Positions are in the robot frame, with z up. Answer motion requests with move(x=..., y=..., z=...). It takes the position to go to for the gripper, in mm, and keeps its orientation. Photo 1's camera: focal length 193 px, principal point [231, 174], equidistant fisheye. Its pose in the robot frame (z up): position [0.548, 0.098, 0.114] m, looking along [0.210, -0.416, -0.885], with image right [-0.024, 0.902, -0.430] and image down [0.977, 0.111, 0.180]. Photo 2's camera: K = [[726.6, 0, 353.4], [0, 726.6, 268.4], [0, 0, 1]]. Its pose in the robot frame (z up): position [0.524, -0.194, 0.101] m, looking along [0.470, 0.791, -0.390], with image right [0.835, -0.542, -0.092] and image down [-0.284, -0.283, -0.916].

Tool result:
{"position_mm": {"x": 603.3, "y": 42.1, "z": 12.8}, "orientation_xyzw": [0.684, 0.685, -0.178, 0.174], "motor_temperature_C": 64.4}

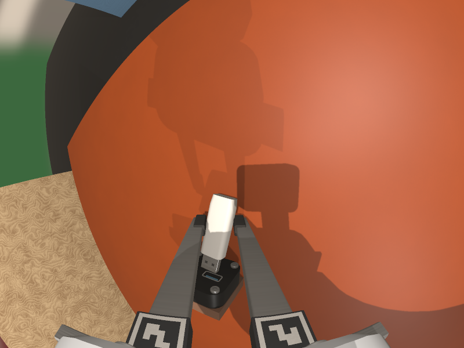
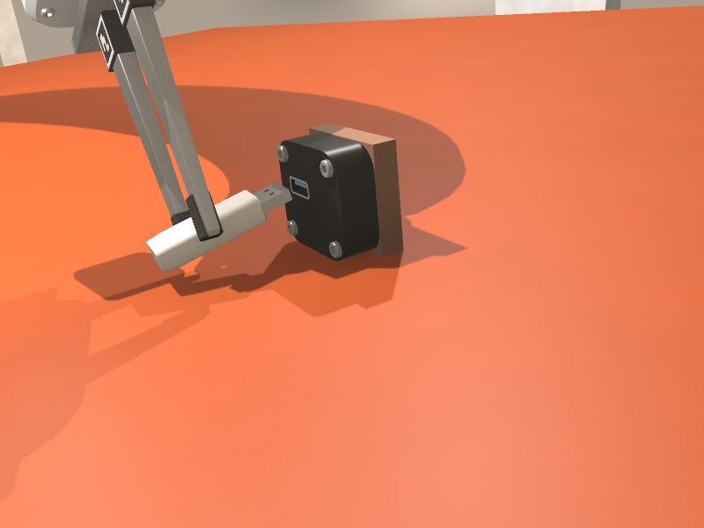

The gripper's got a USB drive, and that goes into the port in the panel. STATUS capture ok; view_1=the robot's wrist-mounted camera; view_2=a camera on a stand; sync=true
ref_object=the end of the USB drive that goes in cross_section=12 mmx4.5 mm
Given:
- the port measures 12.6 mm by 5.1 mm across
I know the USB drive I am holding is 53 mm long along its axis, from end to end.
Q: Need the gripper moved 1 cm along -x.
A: move(x=593.3, y=42.1, z=12.8)
